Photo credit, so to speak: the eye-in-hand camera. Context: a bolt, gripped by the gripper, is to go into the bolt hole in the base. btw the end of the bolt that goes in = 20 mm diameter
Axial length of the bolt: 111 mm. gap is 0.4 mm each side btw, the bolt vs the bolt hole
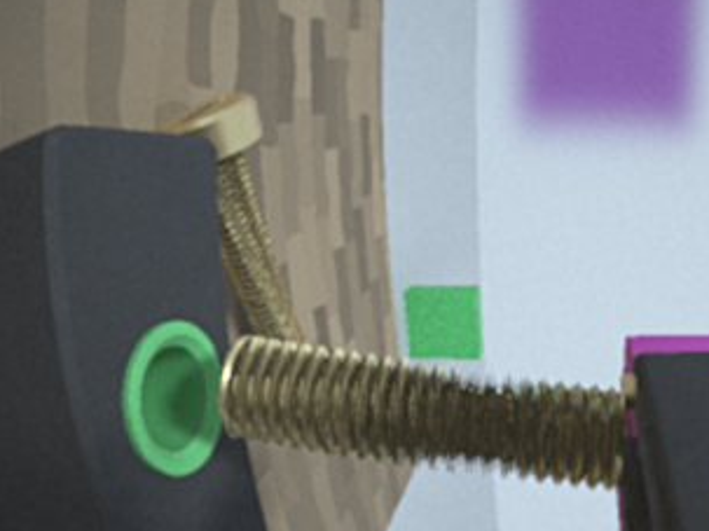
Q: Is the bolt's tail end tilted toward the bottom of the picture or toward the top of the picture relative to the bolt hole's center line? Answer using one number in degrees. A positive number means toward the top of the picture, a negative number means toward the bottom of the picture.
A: -6
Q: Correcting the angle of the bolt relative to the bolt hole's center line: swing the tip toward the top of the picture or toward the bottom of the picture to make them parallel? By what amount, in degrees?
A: 6° down
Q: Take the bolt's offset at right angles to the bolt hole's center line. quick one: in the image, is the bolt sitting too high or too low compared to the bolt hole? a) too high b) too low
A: a
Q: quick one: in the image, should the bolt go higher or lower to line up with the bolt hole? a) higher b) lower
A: b
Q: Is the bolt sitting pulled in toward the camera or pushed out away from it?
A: Pushed out away from the camera, 3.9 mm.
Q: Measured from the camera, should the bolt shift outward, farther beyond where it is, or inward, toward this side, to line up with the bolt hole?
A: Inward
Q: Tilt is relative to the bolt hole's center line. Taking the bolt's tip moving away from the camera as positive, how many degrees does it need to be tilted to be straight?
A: 11°
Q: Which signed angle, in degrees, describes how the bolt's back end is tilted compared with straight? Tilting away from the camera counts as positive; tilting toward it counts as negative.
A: +11°
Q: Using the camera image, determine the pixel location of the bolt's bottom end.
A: (239, 385)
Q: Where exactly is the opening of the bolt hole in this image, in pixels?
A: (182, 399)
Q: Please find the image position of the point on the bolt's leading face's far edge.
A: (257, 385)
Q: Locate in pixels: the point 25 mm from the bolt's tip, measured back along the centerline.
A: (360, 405)
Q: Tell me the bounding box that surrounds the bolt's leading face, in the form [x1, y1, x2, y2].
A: [218, 337, 258, 432]
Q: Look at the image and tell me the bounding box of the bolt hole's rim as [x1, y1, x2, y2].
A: [147, 345, 213, 453]
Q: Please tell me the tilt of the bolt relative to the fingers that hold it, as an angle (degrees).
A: 91
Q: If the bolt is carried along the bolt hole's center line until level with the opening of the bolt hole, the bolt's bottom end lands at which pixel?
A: (195, 382)
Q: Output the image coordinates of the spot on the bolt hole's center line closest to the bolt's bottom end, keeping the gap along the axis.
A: (227, 402)
